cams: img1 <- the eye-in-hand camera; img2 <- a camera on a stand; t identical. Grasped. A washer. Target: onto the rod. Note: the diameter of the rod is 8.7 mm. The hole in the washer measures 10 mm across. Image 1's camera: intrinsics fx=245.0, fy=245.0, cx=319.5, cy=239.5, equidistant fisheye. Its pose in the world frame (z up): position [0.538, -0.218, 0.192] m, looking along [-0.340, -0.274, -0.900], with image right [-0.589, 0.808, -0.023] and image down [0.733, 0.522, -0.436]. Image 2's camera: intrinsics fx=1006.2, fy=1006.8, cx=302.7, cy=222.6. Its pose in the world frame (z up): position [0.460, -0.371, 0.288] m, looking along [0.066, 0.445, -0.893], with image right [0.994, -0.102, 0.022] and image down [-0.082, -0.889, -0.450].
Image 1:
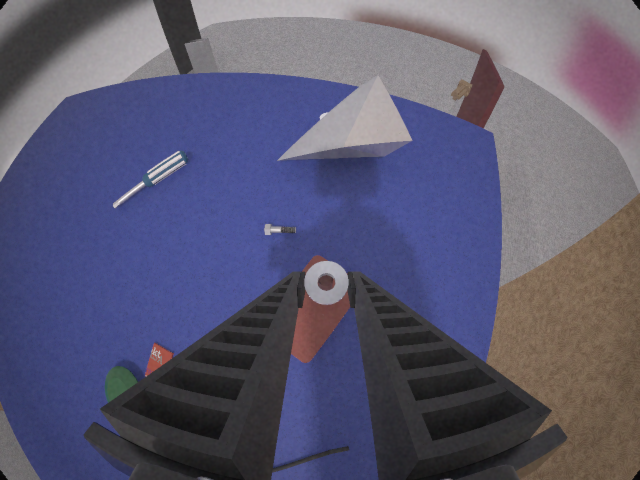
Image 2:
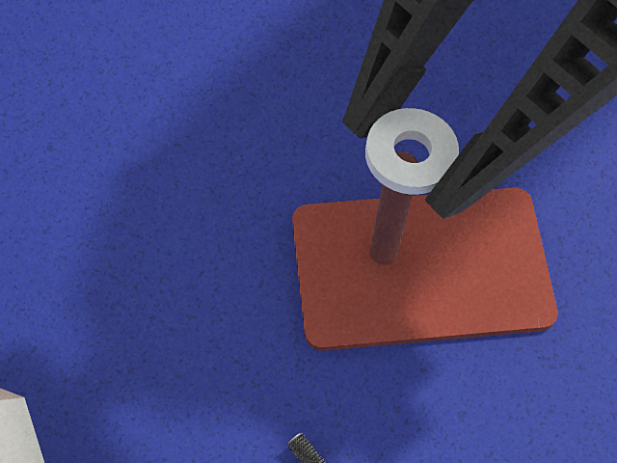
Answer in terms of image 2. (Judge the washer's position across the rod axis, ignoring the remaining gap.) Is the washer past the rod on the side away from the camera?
Yes
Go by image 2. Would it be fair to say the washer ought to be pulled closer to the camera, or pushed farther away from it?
pulled
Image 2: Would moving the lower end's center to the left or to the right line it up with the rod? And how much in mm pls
1 mm left
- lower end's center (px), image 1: (326, 283)
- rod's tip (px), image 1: (325, 278)
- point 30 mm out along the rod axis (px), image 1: (325, 259)
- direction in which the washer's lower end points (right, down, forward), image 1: [0.03, 0.41, 0.91]
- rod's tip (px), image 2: (402, 164)
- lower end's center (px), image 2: (410, 155)
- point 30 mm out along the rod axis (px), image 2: (417, 100)
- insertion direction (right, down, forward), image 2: [-0.02, 0.45, 0.89]
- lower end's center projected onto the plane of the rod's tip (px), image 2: (410, 156)
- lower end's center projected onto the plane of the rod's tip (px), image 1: (326, 283)
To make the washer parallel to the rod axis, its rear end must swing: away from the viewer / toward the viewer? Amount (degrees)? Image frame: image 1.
2 degrees away
